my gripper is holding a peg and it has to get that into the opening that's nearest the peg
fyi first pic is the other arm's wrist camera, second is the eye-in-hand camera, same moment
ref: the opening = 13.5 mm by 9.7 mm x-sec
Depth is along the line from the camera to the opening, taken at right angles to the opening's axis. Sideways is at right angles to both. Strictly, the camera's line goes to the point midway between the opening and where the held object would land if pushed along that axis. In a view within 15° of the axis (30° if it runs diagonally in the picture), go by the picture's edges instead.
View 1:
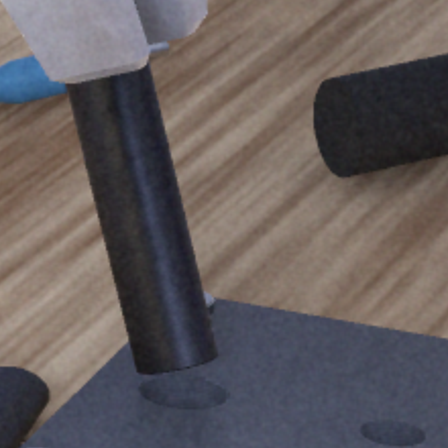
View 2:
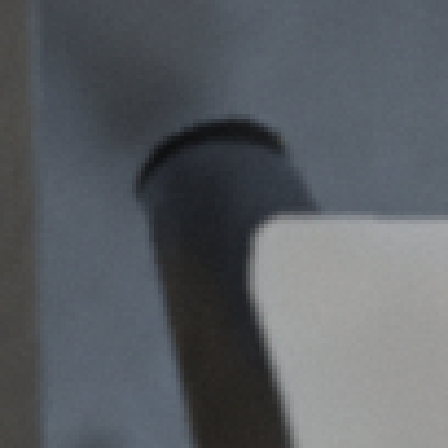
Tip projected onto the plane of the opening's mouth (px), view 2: (203, 177)
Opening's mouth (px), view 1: (183, 391)
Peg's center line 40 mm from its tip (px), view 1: (111, 91)
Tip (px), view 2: (225, 198)
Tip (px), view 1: (177, 364)
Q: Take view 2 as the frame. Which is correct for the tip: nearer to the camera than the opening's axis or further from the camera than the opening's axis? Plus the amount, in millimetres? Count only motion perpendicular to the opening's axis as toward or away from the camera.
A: Nearer, 1 mm
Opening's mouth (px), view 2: (214, 174)
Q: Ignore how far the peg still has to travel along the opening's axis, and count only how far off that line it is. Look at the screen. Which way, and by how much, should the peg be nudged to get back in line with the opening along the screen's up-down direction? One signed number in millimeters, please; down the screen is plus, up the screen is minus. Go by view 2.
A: -1 mm
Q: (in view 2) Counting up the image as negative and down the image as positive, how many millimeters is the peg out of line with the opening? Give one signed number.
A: +1 mm
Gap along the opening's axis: 4 mm
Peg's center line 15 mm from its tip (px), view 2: (246, 256)
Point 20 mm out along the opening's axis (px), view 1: (182, 266)
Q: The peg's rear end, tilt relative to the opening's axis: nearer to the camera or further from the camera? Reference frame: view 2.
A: Nearer
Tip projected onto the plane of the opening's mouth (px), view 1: (178, 390)
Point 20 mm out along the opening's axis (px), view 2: (328, 285)
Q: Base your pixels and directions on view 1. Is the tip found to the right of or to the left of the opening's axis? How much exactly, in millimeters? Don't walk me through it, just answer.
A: Left, 1 mm
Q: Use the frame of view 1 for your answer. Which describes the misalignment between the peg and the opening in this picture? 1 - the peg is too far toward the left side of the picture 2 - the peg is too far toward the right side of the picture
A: 1
